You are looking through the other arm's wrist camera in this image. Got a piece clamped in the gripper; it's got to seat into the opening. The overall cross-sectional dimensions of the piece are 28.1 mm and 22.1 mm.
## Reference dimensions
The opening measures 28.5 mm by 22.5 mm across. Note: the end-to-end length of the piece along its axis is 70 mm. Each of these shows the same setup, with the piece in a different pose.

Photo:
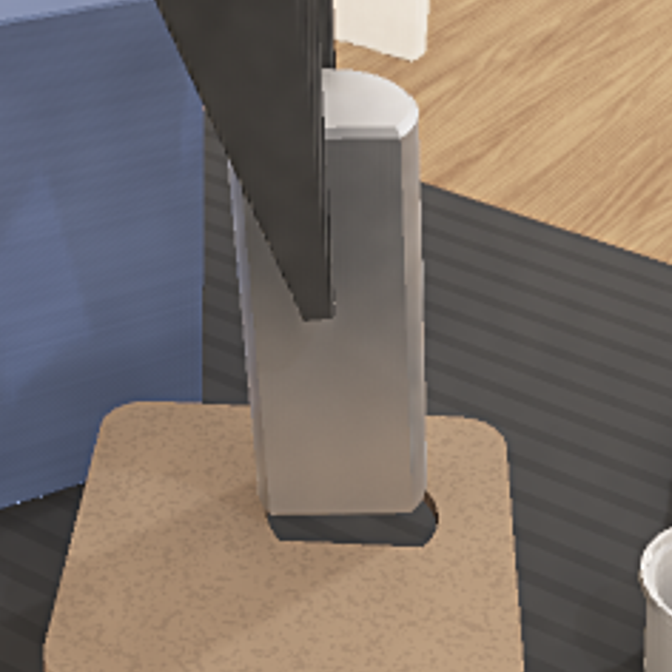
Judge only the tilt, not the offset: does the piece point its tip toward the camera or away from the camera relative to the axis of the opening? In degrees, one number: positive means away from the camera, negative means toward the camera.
1

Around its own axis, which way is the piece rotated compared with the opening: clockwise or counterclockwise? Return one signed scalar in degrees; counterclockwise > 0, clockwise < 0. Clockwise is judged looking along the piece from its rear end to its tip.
0
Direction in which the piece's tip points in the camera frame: [0.01, 0.83, 0.55]

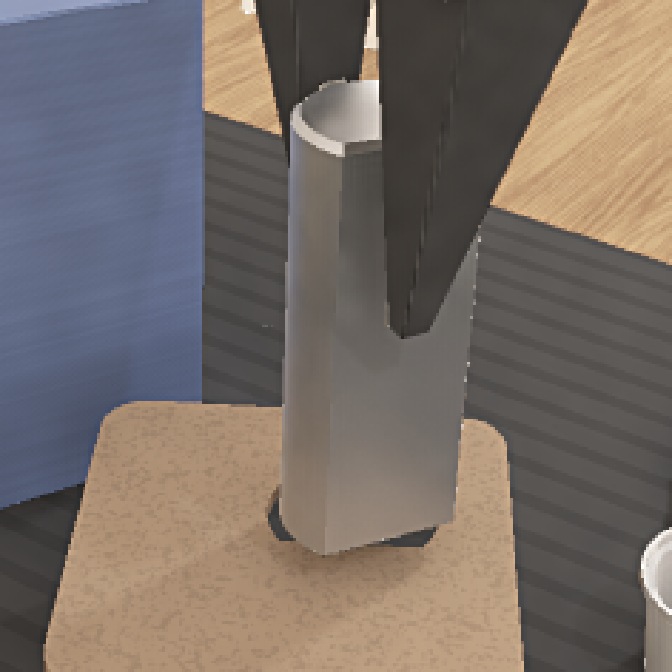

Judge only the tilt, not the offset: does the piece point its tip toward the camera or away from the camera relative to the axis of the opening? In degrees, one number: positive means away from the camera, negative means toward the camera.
-2

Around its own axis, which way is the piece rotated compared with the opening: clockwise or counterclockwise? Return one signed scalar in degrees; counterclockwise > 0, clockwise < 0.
28
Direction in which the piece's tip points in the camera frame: [-0.07, 0.86, 0.51]

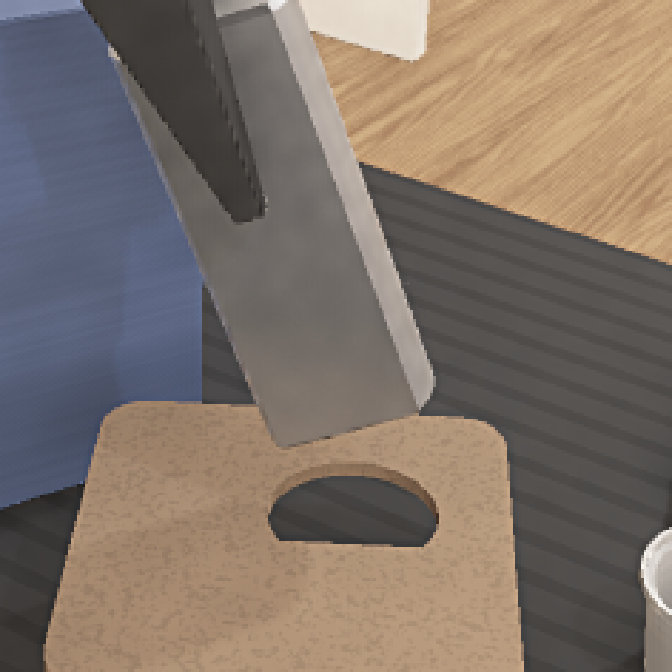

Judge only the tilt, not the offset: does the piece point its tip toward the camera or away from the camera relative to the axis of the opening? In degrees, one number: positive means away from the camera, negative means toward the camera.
-3

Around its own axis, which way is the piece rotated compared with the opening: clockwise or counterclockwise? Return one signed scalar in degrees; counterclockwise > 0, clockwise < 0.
0
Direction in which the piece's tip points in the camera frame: [0.29, 0.83, 0.47]

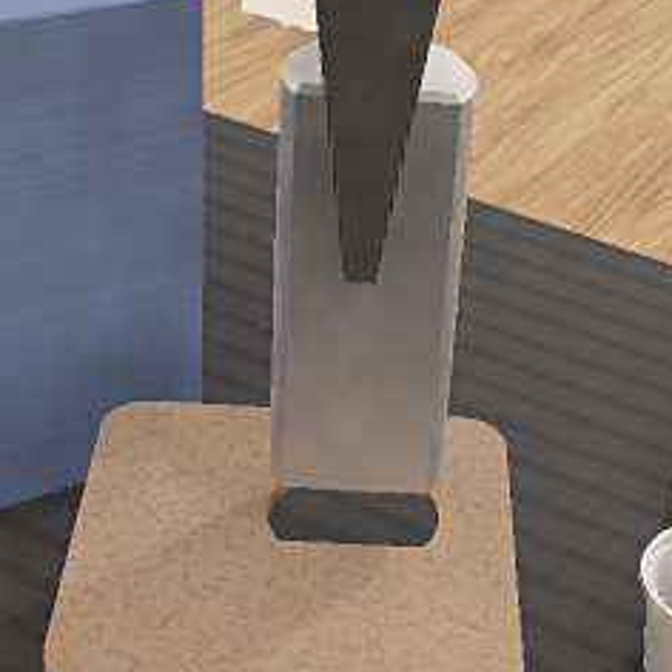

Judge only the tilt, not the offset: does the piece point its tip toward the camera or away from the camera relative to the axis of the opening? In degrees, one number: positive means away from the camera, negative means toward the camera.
0

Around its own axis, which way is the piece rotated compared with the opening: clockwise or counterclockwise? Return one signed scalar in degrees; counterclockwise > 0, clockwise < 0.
0
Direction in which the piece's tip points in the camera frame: [-0.08, 0.84, 0.53]

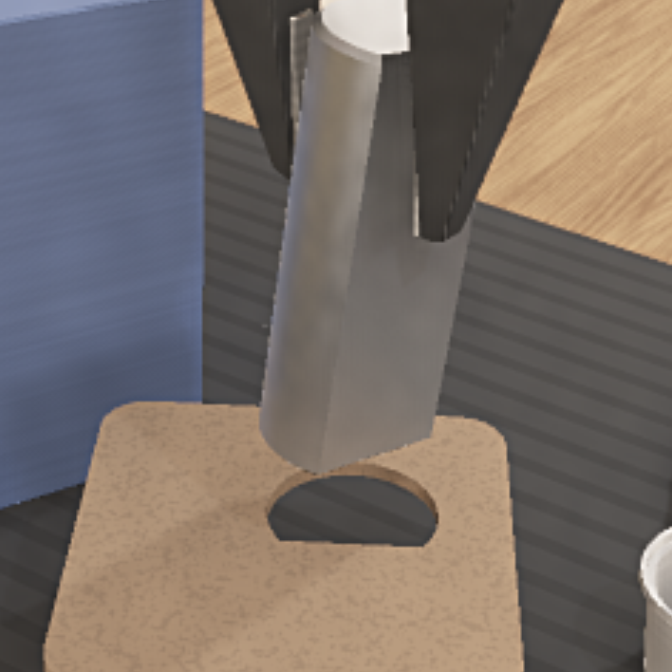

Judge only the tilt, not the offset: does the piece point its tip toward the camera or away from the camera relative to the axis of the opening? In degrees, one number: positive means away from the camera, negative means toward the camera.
-2

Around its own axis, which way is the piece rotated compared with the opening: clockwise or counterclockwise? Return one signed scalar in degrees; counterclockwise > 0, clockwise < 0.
39
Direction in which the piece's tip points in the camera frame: [-0.17, 0.85, 0.49]

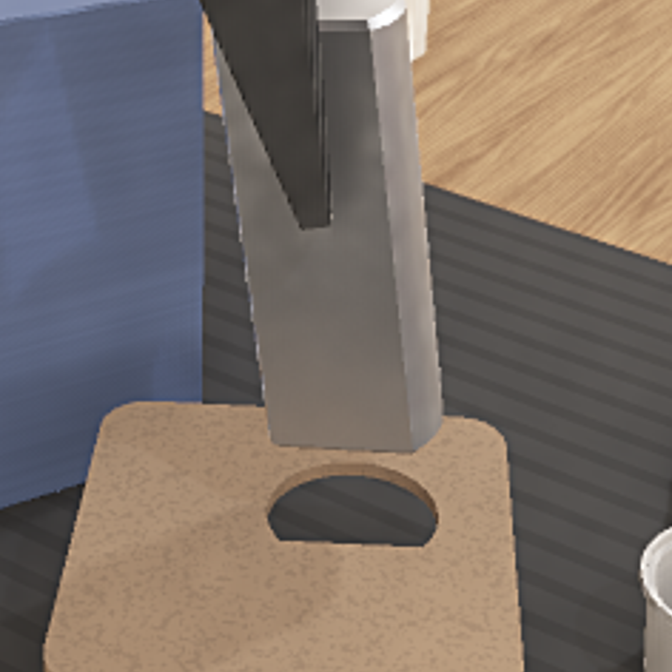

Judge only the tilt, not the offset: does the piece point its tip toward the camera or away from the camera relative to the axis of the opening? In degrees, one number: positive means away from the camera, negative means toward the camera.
-5

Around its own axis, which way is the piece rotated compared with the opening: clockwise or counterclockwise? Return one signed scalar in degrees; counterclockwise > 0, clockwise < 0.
-15
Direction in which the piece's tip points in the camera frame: [0.08, 0.88, 0.46]

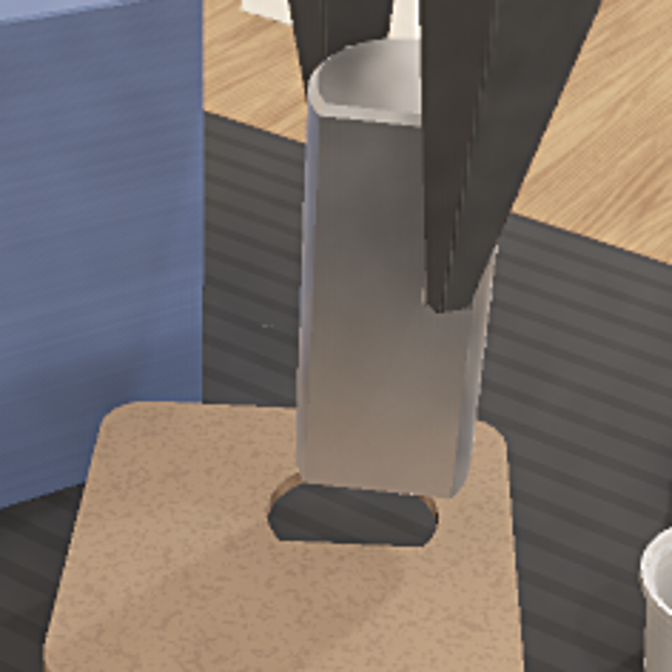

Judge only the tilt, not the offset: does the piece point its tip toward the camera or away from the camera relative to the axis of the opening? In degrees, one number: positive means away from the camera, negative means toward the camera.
7

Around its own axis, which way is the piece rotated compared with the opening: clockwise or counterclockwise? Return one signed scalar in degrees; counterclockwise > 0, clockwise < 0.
-5
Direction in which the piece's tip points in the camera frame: [-0.08, 0.77, 0.64]
